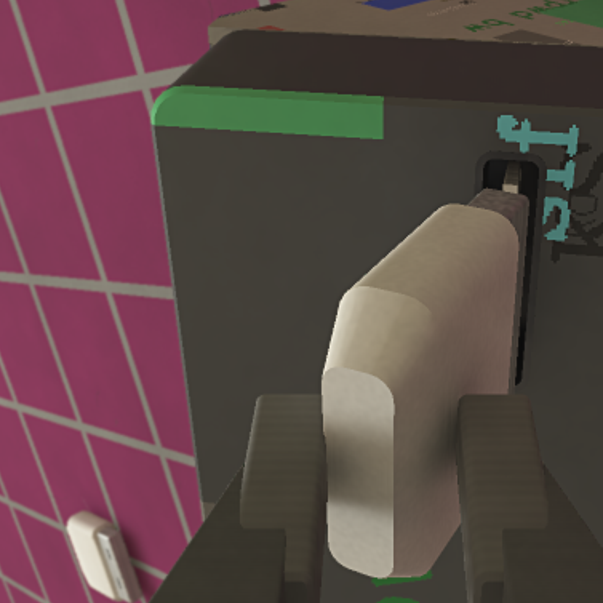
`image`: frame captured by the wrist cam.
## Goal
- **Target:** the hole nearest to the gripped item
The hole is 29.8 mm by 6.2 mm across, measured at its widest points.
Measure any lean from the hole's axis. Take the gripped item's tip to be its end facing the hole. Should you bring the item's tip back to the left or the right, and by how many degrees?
The left, 16°
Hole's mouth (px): (503,279)
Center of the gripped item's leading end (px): (498,310)
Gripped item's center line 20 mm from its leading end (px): (425,398)
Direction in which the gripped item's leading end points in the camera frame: [0.44, -0.51, 0.74]
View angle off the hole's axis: 27°
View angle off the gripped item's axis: 34°
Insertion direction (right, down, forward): [0.17, -0.56, 0.81]
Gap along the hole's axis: 7.3 mm
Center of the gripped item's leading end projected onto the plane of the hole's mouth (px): (503,281)
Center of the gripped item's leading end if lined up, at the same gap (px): (498,308)
